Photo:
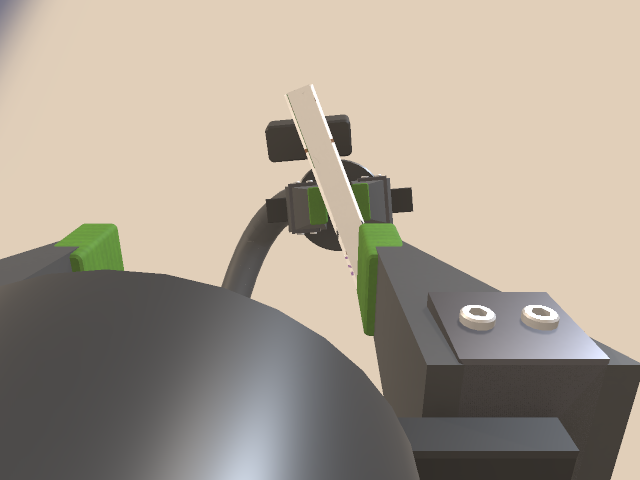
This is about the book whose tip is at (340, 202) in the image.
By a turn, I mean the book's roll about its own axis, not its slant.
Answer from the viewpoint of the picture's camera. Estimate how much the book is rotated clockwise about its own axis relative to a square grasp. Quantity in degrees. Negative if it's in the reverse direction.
-16

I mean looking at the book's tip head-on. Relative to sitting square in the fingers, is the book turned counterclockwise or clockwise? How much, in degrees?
counterclockwise, 16 deg

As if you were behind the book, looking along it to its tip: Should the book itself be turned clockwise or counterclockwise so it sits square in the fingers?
counterclockwise

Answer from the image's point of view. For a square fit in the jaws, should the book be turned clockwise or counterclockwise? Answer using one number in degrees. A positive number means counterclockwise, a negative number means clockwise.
-16
